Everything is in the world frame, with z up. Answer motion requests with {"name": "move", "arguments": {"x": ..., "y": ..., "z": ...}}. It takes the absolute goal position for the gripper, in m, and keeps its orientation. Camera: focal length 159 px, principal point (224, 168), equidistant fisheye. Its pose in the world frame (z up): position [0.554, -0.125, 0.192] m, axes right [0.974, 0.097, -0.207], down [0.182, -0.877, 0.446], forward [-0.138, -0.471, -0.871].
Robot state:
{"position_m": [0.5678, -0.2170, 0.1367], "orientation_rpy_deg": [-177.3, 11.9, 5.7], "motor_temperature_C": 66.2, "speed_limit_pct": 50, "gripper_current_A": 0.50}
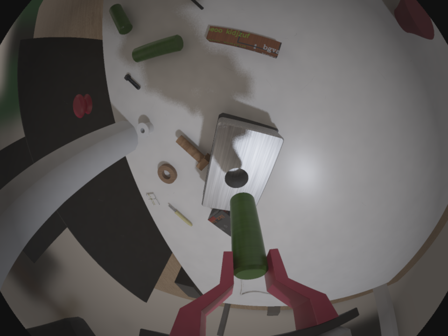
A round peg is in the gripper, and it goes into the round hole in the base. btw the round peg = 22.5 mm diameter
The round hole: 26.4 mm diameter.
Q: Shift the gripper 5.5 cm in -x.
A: {"name": "move", "arguments": {"x": 0.5128, "y": -0.2170, "z": 0.1367}}
